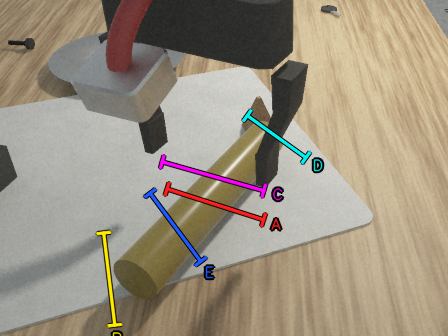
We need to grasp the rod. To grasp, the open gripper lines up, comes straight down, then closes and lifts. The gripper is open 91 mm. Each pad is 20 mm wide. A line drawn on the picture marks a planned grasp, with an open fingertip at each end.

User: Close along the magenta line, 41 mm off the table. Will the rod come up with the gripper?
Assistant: No
